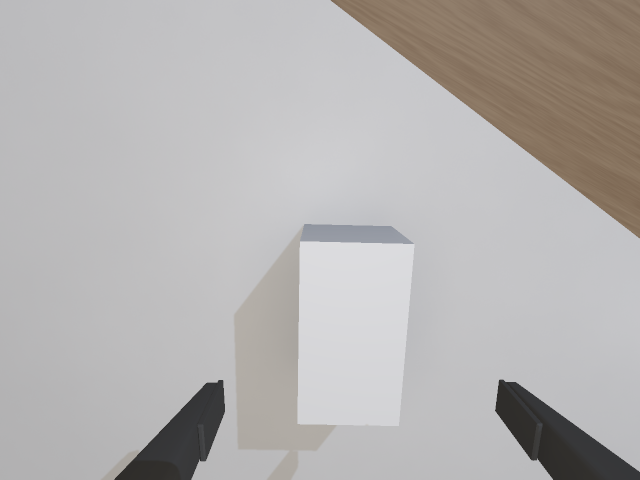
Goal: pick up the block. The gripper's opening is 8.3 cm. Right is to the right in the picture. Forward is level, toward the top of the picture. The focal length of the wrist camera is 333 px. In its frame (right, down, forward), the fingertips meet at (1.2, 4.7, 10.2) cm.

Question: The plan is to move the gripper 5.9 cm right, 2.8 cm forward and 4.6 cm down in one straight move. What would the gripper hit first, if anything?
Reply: The block

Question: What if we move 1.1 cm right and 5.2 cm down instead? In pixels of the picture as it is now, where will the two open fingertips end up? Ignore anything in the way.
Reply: (280, 319) and (461, 319)

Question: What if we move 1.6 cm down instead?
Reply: (236, 366) and (473, 365)
